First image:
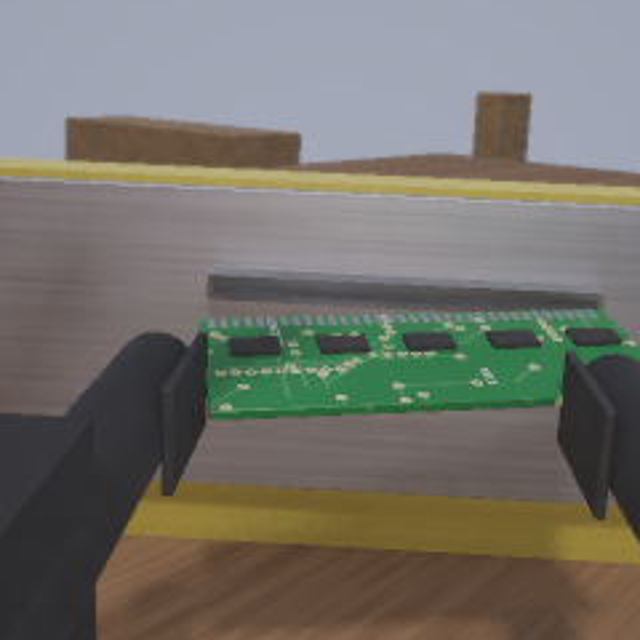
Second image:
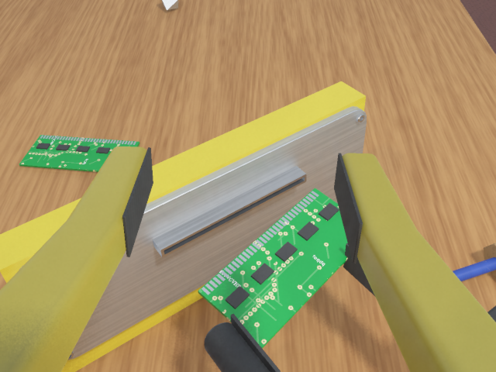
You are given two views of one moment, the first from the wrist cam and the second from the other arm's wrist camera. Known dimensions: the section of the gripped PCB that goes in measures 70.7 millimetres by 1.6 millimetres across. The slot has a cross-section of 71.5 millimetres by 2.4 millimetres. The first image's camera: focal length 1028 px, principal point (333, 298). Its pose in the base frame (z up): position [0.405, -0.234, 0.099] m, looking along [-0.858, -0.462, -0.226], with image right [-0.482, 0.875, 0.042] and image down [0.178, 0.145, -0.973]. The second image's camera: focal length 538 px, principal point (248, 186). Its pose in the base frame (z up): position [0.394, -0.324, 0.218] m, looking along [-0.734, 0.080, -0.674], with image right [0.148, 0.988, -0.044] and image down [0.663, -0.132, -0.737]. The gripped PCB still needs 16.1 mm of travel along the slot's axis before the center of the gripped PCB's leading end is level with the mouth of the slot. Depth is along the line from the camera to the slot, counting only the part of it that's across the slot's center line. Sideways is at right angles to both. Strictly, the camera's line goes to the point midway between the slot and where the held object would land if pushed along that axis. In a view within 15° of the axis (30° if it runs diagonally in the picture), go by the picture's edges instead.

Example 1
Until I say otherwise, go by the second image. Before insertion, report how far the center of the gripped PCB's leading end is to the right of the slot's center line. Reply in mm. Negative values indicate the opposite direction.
-0.1
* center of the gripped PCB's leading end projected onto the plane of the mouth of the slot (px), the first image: (403, 296)
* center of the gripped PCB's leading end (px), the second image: (261, 236)
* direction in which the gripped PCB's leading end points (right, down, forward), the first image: [-0.17, -0.39, 0.91]
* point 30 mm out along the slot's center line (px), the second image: (282, 257)
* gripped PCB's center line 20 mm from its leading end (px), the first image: (436, 370)
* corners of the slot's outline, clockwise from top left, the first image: (217, 281), (594, 300), (592, 312), (217, 293)
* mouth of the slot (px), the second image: (238, 213)
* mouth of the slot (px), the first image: (404, 296)

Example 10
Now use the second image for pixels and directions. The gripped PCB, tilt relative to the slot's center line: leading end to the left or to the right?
left

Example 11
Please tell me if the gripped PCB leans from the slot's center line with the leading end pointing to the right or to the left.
left
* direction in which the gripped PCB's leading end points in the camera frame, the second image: [-0.74, -0.55, 0.40]
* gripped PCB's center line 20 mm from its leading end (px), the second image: (299, 266)
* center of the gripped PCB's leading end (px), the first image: (406, 317)

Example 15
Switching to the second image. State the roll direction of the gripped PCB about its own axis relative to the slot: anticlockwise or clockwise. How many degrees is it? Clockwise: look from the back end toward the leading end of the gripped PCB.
0 degrees
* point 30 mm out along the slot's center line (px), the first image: (409, 339)
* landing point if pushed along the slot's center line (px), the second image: (238, 213)

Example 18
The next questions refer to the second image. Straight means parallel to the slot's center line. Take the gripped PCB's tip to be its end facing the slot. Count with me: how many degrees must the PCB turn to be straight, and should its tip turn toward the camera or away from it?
14 degrees, away from the camera.

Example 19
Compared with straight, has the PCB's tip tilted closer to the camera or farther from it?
Closer to the camera.
